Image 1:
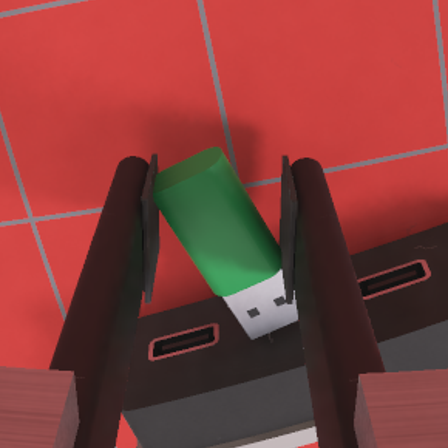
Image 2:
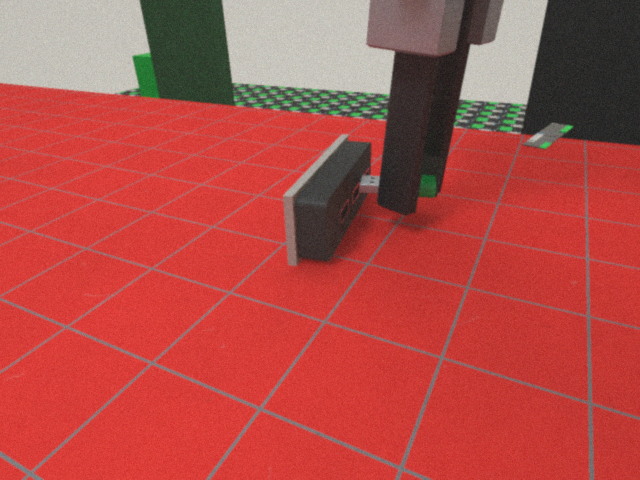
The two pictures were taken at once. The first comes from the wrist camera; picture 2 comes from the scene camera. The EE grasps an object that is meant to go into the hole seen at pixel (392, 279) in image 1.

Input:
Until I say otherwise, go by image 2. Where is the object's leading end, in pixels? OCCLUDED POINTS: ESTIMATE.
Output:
x=360, y=183
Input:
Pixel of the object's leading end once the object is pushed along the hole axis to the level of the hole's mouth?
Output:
x=356, y=183
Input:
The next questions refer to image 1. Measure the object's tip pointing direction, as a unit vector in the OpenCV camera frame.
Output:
[0.46, 0.85, 0.25]
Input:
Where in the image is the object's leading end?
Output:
x=279, y=321
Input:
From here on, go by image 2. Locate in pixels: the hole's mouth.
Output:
x=344, y=210
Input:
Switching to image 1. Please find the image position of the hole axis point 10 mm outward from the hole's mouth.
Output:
x=379, y=238
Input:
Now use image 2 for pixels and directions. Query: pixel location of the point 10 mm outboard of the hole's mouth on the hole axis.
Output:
x=365, y=213
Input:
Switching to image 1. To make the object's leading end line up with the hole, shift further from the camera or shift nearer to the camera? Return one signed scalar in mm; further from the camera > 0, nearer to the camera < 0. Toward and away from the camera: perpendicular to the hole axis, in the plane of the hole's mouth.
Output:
3.4
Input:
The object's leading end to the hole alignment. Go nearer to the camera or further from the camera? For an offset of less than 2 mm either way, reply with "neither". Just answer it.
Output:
Further
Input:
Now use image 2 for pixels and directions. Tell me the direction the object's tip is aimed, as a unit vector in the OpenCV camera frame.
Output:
[-0.99, -0.06, 0.16]
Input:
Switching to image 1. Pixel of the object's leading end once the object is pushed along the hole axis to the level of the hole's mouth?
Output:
x=283, y=329
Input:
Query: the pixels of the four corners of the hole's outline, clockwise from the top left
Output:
x=357, y=282, x=420, y=261, x=426, y=276, x=362, y=297
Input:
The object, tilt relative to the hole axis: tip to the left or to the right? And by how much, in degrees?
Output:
9 deg right
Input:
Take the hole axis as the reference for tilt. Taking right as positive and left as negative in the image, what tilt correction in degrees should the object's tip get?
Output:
-9°
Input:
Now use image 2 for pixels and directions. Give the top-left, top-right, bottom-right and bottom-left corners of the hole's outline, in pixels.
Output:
x=348, y=200, x=348, y=210, x=341, y=222, x=340, y=211
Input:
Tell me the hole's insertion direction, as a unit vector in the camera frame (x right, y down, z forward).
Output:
[-0.95, -0.13, 0.29]
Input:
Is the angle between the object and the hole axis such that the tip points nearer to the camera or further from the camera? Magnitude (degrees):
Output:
8 deg nearer
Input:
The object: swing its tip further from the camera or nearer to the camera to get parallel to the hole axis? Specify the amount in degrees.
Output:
8 deg further
